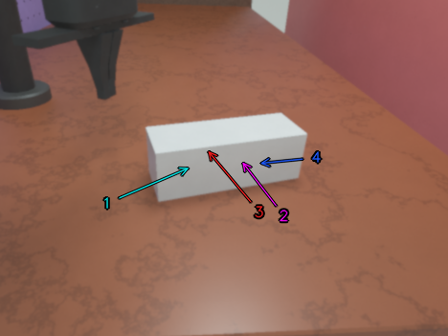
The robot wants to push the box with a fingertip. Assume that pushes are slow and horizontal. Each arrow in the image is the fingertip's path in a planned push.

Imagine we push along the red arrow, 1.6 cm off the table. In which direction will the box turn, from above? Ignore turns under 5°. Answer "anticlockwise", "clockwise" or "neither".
clockwise
